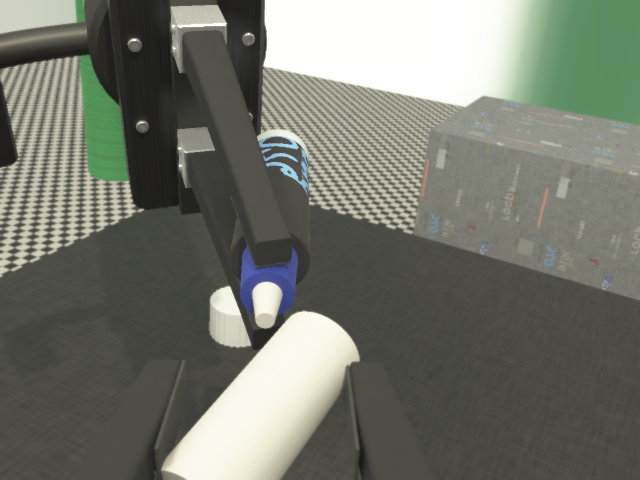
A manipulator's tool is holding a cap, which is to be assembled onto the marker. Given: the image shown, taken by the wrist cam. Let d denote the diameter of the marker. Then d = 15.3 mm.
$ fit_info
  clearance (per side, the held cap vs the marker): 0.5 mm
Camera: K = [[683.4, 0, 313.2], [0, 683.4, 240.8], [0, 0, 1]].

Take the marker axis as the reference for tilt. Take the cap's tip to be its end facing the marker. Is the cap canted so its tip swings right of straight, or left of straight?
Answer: Right
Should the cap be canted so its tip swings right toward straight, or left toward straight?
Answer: Left
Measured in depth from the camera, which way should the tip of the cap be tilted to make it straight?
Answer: Away from the camera
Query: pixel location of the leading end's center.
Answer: (322, 345)
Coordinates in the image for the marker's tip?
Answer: (265, 320)
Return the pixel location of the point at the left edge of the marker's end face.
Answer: (255, 320)
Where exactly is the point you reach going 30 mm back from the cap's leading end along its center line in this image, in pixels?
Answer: (247, 440)
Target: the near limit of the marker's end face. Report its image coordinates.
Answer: (265, 312)
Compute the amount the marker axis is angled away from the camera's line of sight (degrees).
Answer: 37 deg
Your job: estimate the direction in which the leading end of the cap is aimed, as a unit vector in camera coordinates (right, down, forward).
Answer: [0.51, -0.53, 0.68]
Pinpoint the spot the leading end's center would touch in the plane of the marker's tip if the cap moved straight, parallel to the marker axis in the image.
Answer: (321, 323)
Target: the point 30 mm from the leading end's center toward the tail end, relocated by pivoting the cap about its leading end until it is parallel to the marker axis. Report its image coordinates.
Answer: (325, 443)
